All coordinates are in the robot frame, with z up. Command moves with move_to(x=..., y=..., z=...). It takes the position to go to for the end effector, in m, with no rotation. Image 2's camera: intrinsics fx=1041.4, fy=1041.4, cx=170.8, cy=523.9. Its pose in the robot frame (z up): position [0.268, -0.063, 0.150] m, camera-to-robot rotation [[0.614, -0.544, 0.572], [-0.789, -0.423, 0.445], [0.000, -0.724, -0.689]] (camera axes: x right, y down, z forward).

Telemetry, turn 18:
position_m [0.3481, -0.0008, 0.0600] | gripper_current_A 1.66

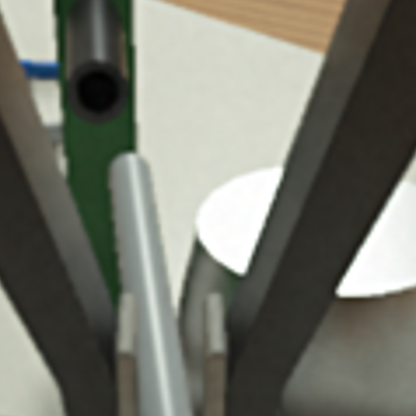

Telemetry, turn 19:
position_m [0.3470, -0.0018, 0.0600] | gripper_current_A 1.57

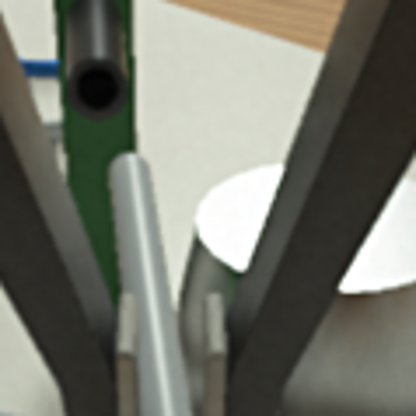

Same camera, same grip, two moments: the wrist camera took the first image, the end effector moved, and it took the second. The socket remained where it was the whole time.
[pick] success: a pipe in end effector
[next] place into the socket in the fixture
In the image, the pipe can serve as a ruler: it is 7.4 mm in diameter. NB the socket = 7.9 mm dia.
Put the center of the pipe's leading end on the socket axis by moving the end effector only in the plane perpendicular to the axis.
move_to(x=0.3436, y=0.0020, z=0.0658)
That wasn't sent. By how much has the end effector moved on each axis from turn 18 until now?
[-0.0011, -0.0010, 0.0000]
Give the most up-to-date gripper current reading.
1.57 A
